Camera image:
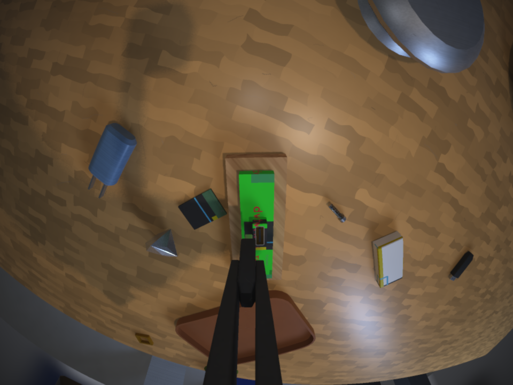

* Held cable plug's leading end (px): [248, 243]
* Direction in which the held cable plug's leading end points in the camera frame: [0.00, -0.45, 0.89]
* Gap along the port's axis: 14 mm
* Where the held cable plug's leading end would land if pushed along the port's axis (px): [249, 230]
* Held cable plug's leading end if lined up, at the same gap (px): [260, 248]
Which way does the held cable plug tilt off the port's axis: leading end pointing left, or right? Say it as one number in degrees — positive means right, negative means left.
+1
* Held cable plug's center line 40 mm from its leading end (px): [246, 292]
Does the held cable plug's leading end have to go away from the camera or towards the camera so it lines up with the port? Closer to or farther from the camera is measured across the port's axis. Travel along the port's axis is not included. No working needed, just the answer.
Away
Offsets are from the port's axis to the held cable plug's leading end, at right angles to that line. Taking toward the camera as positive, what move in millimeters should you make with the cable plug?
-4 mm
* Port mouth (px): [259, 236]
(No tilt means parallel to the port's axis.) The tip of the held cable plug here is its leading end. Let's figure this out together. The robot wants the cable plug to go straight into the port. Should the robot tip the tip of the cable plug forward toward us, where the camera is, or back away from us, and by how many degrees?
Back away from us, 4 degrees.
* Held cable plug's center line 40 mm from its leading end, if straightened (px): [247, 288]
